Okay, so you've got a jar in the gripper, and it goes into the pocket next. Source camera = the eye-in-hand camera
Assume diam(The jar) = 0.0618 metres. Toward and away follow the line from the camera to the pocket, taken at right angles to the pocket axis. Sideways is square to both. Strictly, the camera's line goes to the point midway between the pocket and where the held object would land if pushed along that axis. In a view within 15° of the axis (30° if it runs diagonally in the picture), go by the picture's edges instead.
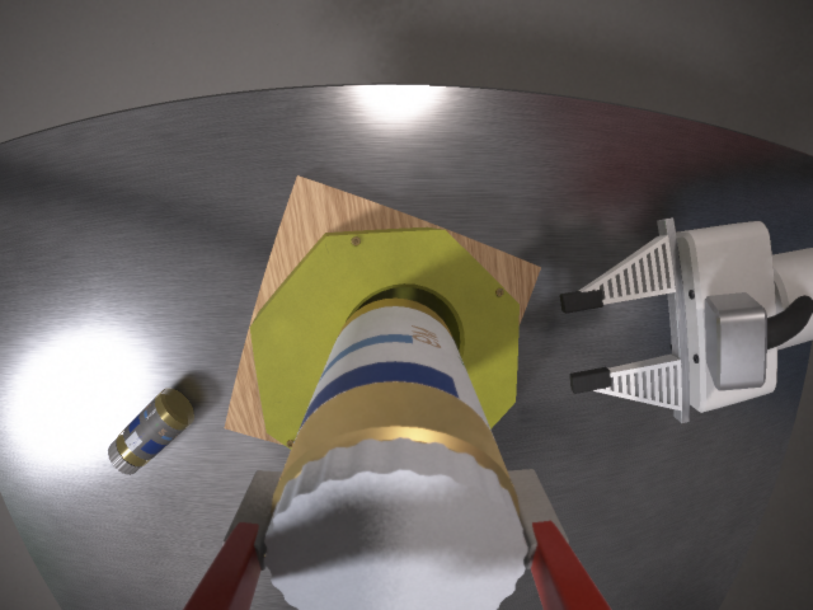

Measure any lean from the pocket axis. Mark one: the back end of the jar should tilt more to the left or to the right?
right
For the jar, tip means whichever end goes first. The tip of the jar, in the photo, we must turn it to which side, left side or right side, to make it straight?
left
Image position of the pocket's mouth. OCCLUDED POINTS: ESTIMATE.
(403, 347)
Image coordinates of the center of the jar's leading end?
(395, 356)
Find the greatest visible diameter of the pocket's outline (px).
120 px
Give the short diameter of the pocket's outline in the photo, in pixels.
112 px
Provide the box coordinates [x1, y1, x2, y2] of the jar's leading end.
[339, 301, 450, 406]
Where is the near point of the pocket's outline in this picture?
(373, 296)
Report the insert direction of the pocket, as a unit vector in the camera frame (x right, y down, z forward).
[-0.20, -0.21, 0.96]
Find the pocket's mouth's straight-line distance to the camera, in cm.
23.3 cm
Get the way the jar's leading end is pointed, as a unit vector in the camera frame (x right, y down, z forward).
[-0.02, -0.23, 0.97]
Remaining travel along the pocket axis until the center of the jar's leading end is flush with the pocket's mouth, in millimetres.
9.4 mm
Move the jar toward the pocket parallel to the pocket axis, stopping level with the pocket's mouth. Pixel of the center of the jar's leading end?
(391, 350)
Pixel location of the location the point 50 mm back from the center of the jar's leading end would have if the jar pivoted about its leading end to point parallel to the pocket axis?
(417, 395)
